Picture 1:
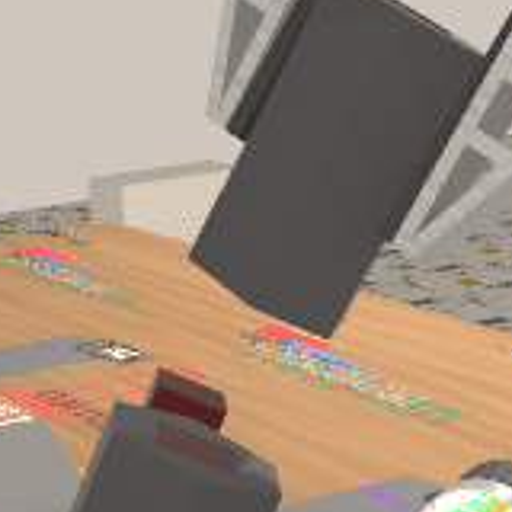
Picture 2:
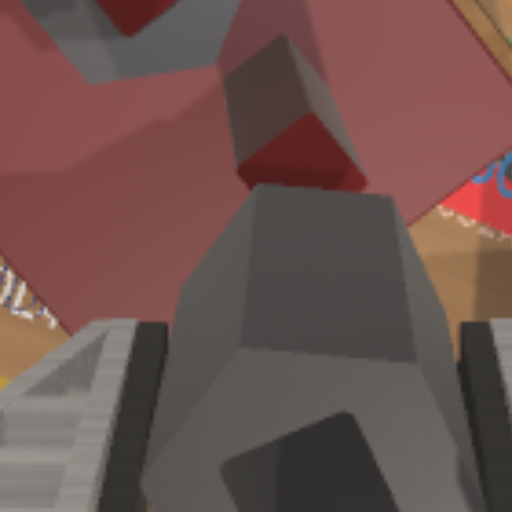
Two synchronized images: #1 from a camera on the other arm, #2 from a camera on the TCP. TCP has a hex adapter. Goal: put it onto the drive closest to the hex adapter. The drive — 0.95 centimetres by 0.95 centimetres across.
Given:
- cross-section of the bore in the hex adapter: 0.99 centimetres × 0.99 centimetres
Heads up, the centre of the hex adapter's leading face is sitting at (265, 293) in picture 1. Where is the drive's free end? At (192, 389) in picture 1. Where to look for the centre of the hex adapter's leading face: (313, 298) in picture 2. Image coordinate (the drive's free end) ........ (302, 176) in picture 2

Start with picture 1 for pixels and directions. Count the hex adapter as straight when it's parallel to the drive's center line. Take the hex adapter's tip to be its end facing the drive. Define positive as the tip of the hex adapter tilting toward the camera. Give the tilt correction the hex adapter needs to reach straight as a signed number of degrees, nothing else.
2
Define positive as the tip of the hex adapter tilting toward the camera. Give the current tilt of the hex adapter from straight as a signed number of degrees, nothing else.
-2
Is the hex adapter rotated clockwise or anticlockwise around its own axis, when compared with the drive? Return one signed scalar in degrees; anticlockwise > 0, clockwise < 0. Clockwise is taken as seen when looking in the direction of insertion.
-13
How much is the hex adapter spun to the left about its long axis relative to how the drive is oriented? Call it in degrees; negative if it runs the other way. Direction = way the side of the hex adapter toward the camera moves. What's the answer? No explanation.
+13
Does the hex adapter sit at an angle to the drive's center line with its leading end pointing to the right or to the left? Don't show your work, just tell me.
left
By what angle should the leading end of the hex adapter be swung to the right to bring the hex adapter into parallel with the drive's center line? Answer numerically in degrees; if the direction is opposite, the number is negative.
+4
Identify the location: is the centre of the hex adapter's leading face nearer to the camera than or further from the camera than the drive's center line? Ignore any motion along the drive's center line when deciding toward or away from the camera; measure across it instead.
further
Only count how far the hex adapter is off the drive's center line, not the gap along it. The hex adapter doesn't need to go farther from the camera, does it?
No, it doesn't.
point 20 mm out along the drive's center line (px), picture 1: (254, 242)
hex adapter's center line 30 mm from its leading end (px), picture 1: (381, 73)
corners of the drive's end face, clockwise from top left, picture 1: (157, 365), (224, 393), (227, 413), (158, 384)
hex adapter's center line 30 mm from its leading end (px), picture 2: (313, 448)
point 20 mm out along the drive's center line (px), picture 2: (321, 243)
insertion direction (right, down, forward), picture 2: [-0.09, -0.18, 0.98]
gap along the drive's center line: 13.9 mm
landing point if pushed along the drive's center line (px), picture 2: (300, 248)
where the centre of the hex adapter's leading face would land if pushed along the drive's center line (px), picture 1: (222, 391)
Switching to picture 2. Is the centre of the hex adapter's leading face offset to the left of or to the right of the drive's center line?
left
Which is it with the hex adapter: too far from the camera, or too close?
Too far from the camera, 6.9 mm.
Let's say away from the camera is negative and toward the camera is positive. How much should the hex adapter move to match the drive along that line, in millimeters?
+6.9 mm
